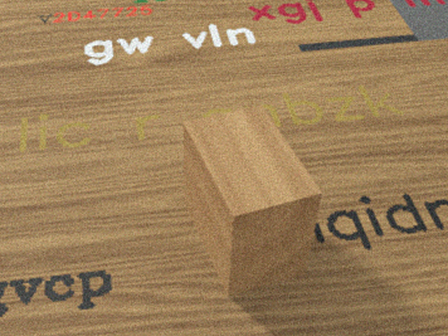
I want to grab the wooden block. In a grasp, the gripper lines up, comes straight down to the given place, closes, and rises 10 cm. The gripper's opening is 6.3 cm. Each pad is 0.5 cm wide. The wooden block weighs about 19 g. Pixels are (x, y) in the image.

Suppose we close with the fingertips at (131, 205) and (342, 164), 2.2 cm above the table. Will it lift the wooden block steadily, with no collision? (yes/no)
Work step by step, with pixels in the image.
Way in: clear.
The fingers overlap it by 1.2 cm from their tips.
Width at the pads: 2.4 cm
Once gripped, the pads press on it head-on.
Weight: about 19 g
Center of mass: (244, 199), 0.1 cm horizontally from the middle of where it's gripped
The pads can hold that.
Answer: yes
